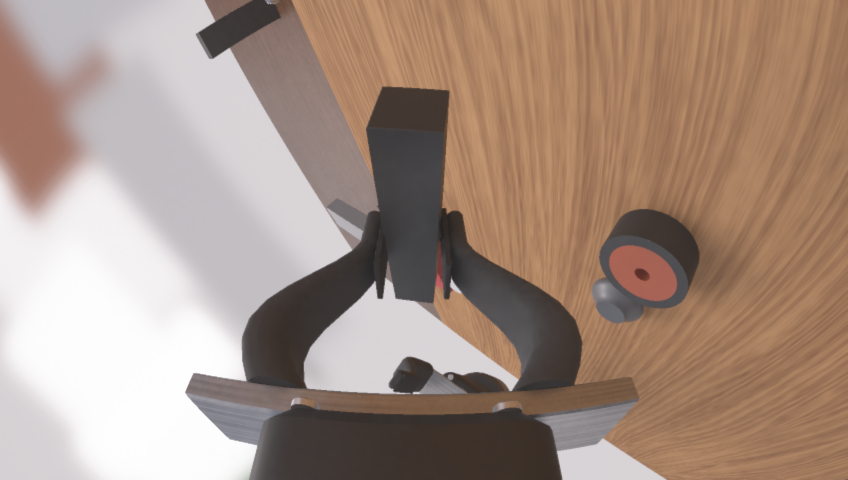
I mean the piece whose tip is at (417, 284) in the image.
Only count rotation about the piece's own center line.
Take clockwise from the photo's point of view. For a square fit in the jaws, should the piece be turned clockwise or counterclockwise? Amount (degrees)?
7° counterclockwise
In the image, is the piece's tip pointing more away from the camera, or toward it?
away
